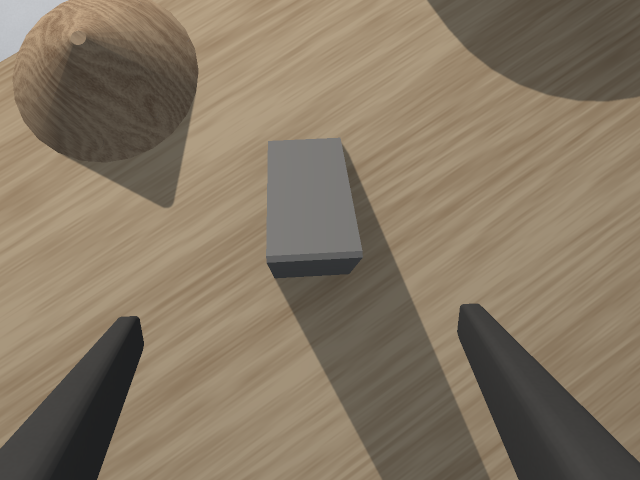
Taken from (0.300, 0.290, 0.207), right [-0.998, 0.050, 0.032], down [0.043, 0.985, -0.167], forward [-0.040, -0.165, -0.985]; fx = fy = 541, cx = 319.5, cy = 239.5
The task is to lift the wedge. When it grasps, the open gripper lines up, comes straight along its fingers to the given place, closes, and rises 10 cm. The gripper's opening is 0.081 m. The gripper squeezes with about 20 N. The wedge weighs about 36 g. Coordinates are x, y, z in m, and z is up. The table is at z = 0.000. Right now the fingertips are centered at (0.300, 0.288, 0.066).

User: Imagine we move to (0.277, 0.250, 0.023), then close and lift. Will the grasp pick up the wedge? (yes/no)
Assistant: yes

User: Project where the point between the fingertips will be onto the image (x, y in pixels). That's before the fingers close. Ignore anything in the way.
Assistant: (360, 212)
